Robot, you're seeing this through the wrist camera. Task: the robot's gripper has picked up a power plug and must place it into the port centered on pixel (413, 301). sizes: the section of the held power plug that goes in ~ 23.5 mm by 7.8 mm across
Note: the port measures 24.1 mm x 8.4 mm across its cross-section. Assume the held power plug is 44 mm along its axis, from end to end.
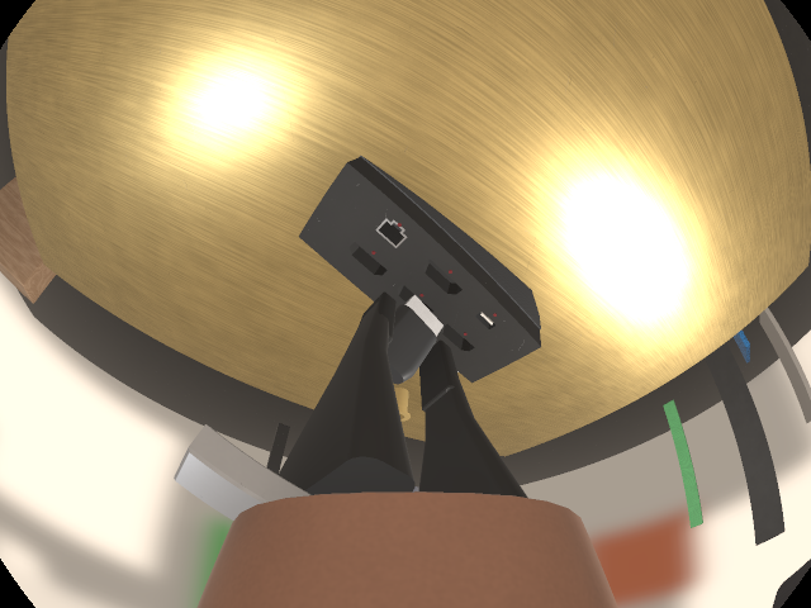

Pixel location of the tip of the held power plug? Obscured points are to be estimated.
(425, 312)
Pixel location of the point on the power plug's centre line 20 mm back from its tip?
(408, 334)
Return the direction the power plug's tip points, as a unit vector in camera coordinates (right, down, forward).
[0.48, -0.55, 0.69]
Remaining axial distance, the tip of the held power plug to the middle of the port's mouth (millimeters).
5.2 mm
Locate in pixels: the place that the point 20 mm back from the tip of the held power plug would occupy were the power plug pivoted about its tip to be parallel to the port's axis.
(416, 336)
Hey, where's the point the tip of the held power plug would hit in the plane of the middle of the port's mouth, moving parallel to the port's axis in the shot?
(427, 307)
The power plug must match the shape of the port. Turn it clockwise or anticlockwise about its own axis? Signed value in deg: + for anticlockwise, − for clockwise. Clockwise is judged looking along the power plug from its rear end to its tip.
0.0
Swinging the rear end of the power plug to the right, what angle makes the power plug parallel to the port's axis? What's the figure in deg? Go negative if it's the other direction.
12.0
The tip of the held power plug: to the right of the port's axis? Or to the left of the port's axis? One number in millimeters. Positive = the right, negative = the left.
8.4
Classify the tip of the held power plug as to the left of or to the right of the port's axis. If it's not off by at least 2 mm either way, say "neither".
Right
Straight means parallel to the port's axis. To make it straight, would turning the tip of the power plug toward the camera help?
No
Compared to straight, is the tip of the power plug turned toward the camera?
Yes
